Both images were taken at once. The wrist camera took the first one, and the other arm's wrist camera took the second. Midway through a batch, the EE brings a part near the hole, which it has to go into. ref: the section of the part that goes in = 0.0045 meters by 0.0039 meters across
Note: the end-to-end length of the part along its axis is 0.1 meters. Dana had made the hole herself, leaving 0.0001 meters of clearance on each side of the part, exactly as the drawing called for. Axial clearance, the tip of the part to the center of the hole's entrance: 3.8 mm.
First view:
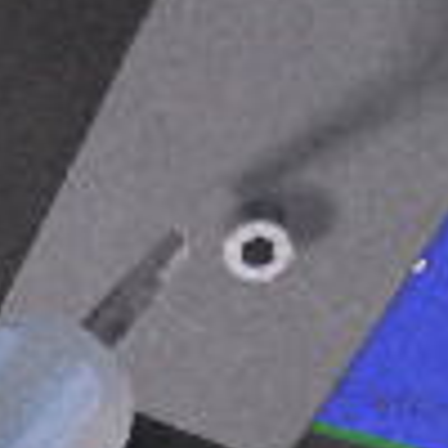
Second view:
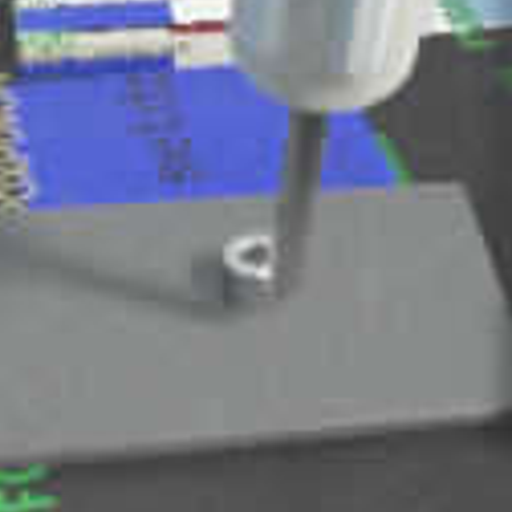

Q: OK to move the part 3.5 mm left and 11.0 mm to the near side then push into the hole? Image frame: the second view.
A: Not yet. That move goes the wrong way. Swing the part's back end 3.5 degrees left and 20.1 degrees to the far side, pivoting on its tip. Move the part 3.5 mm left and 11.0 mm to the far side. Then slide it straight in.
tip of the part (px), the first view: (173, 246)
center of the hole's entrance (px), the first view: (258, 253)
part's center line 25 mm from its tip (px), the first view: (112, 317)
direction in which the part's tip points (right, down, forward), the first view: [0.40, -0.40, 0.82]
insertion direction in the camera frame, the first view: [0.08, -0.55, 0.83]
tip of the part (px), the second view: (283, 283)
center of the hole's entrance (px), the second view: (256, 252)
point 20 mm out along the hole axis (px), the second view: (259, 124)
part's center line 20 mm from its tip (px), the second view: (298, 192)
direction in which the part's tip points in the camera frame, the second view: [-0.16, 0.63, 0.76]
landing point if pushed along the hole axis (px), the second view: (282, 308)
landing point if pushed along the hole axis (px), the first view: (172, 232)
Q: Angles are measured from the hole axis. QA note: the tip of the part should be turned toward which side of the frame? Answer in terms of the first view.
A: Left
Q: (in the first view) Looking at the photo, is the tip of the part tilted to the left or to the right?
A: To the right.
